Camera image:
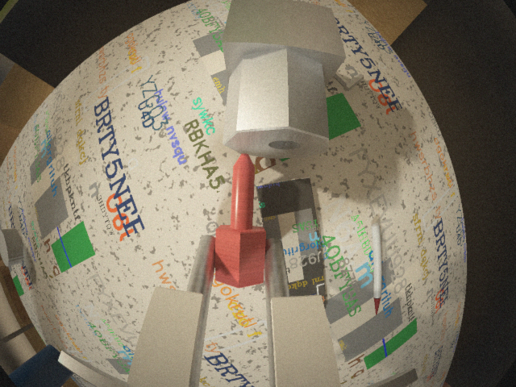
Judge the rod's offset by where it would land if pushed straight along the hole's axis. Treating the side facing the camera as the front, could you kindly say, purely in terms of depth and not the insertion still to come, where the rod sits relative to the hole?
Behind it
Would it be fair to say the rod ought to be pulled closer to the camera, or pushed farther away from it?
pulled
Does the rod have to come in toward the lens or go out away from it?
in
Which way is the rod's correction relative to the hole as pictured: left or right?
Right
